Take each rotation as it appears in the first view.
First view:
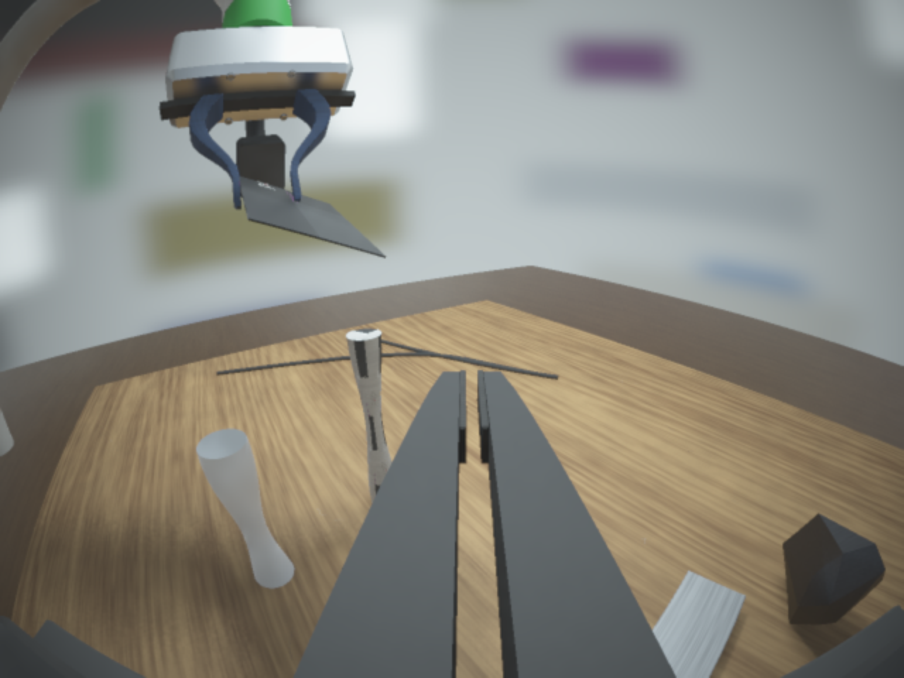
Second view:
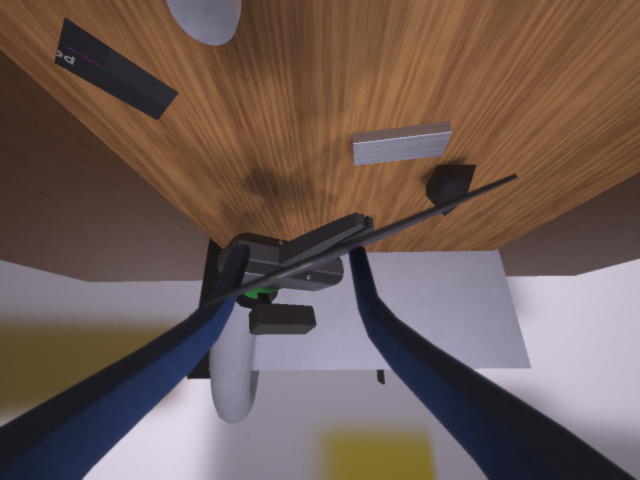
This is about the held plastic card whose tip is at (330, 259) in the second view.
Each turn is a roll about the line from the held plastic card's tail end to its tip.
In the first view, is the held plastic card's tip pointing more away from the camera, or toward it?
toward
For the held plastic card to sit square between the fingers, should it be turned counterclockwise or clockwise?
counterclockwise
